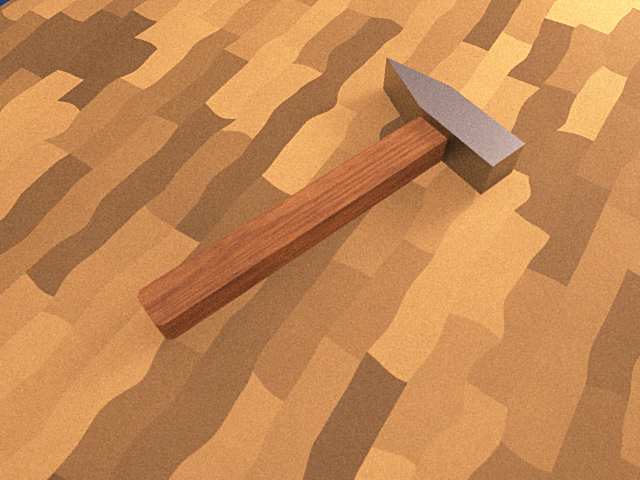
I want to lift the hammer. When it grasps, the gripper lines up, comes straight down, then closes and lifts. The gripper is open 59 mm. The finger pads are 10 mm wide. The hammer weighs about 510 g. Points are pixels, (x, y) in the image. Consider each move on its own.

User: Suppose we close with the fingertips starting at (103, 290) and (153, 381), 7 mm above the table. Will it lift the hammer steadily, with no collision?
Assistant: No

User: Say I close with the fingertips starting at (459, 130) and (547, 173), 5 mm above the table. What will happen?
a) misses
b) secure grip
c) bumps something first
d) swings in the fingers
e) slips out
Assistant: c
